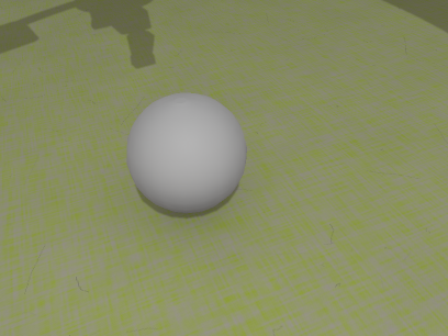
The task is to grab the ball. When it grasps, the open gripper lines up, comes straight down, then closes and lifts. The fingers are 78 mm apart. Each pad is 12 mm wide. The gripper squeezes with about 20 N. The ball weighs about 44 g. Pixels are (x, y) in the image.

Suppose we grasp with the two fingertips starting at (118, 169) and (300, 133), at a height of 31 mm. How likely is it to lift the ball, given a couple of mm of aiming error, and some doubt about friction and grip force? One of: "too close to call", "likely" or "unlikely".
likely
